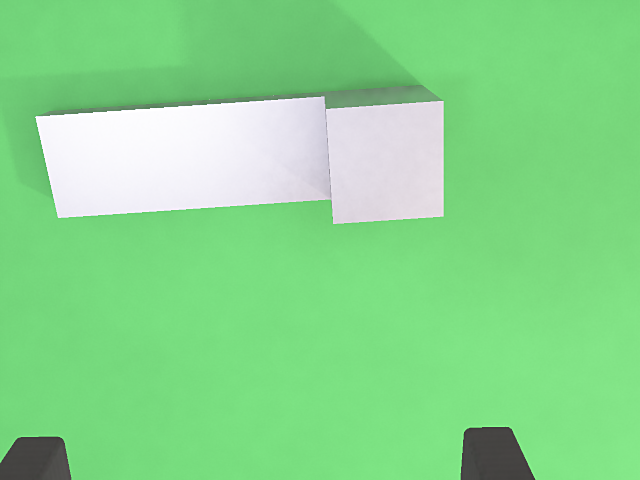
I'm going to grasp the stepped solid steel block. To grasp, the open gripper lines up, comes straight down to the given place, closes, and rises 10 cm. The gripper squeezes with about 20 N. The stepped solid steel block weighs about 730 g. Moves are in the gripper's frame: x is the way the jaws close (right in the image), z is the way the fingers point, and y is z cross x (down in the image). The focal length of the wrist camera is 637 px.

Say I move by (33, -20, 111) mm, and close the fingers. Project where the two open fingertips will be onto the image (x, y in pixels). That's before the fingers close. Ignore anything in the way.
(276, 192) and (488, 188)

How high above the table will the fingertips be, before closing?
25 mm

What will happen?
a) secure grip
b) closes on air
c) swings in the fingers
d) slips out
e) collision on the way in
a
